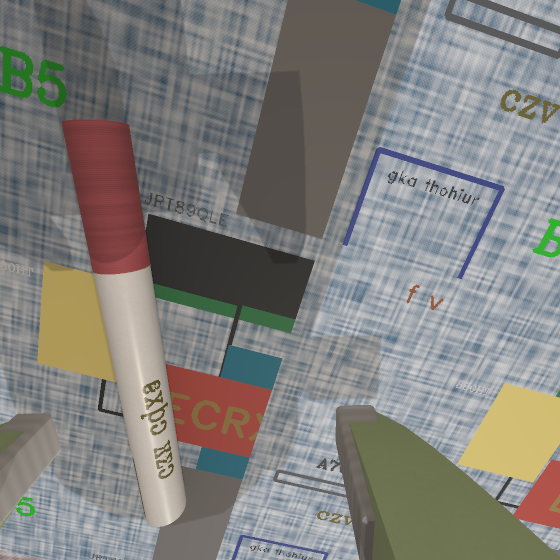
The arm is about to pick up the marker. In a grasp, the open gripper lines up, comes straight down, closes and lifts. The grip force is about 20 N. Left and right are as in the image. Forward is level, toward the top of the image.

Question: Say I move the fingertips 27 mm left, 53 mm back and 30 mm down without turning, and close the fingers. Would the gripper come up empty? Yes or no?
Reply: Yes

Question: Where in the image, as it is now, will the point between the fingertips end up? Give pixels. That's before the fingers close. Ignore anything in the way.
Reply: [153, 485]

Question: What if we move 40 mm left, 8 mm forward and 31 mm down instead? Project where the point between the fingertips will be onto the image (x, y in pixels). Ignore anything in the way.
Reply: [90, 331]

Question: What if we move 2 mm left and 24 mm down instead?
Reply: [209, 367]
